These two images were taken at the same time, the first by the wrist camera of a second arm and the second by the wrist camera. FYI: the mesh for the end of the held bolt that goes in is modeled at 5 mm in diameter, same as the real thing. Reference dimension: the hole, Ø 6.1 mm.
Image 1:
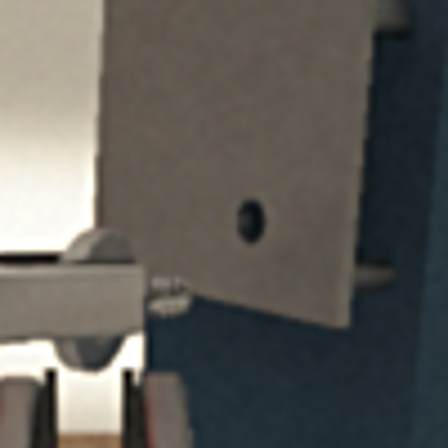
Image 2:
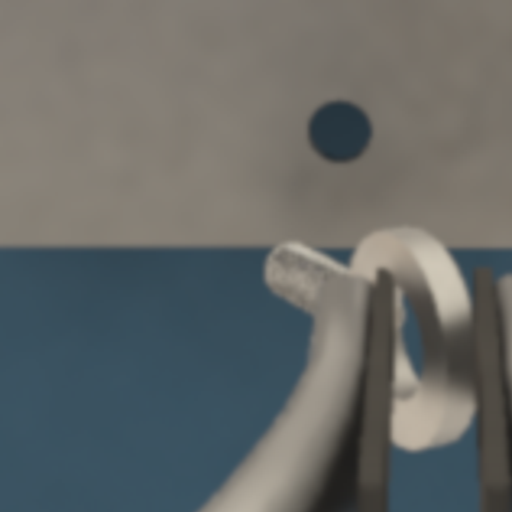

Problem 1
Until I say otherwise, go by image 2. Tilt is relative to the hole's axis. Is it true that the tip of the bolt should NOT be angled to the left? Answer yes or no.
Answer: yes
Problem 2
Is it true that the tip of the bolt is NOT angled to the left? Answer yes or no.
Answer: no
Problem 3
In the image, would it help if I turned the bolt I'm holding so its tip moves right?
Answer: Yes
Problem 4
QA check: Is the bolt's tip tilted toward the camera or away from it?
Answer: The tip is tilted 11° away from the camera.
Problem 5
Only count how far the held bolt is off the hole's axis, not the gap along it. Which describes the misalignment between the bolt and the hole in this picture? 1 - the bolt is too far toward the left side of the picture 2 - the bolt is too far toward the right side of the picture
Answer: 1
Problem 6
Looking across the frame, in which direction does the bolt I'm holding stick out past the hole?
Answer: To the left.
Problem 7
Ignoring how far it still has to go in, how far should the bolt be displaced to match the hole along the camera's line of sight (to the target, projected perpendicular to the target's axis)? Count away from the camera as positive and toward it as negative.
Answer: -11 mm
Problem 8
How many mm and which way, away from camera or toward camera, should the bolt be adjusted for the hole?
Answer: 11 mm toward the camera.
